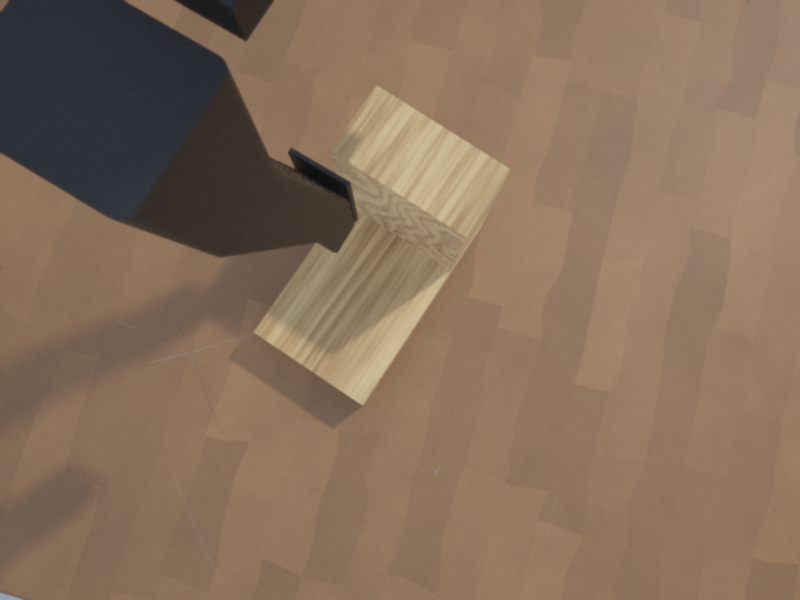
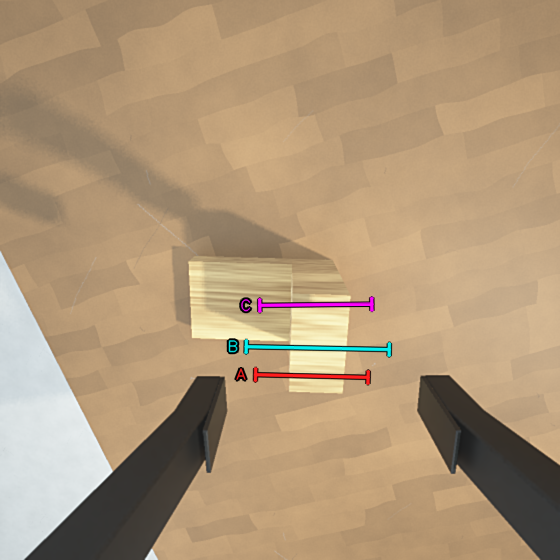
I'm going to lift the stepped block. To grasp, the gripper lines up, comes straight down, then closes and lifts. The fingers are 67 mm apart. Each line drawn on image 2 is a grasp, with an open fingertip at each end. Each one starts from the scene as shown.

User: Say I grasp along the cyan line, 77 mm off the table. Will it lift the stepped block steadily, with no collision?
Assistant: No.

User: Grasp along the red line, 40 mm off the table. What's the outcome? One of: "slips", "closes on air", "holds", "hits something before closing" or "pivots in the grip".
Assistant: closes on air
